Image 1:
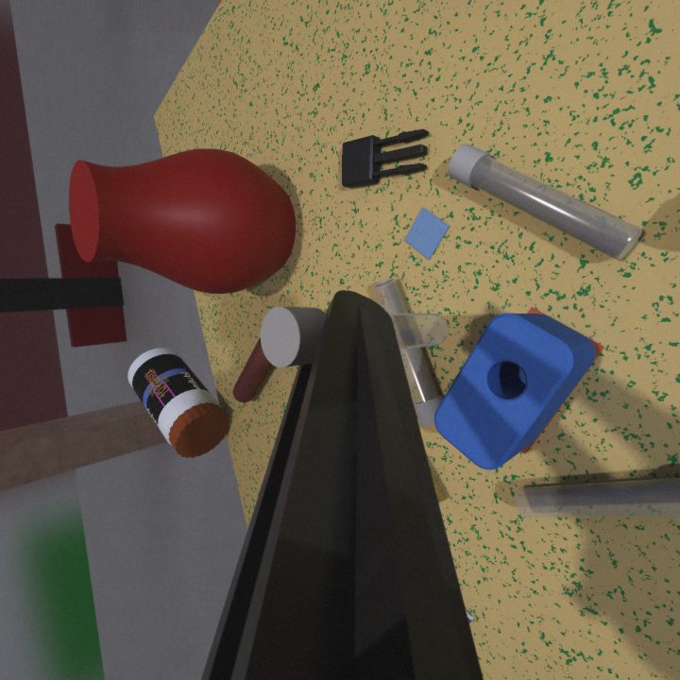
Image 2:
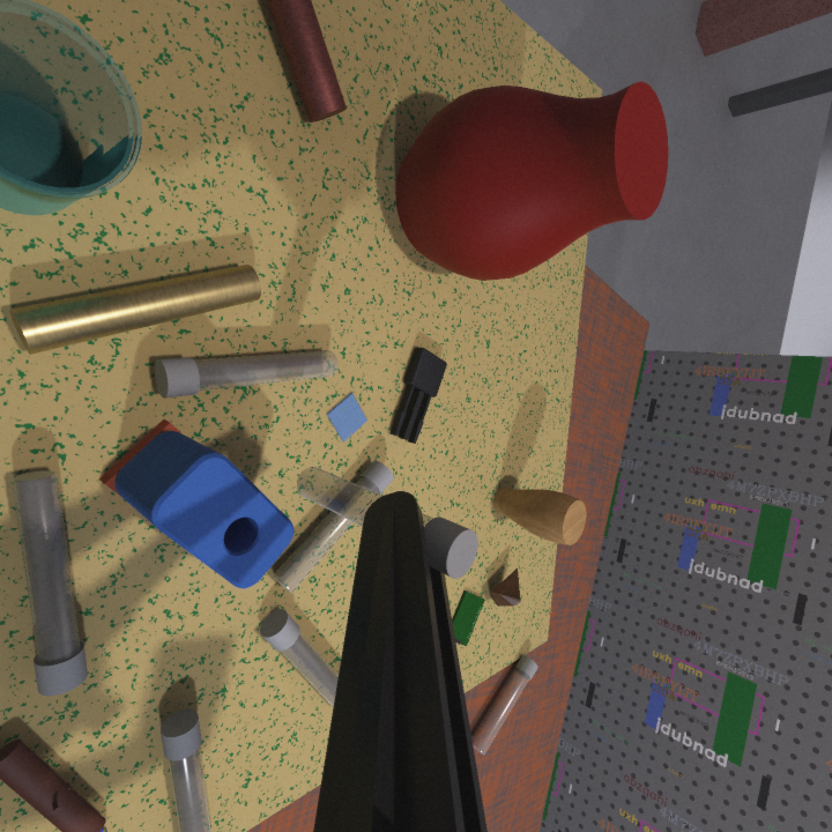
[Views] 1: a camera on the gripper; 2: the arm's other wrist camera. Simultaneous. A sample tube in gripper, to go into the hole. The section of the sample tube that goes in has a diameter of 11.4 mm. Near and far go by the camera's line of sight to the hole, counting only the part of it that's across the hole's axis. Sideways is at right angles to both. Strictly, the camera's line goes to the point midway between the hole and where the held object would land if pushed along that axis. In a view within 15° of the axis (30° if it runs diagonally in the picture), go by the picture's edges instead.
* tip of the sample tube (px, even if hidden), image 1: (434, 329)
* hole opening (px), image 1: (504, 380)
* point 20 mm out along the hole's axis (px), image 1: (480, 388)
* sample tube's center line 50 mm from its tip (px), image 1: (341, 334)
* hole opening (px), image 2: (242, 535)
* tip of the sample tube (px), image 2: (308, 481)
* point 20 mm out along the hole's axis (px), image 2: (273, 557)
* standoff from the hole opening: 5.2 mm
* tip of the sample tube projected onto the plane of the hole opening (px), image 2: (300, 477)
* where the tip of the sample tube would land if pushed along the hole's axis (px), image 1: (441, 329)

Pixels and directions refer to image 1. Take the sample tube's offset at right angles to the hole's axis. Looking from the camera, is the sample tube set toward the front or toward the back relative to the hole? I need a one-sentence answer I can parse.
It is set toward the back.

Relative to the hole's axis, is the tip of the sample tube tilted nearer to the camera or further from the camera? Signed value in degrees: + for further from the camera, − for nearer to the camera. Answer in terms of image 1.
0

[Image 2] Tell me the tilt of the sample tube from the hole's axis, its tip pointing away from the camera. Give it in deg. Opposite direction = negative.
0
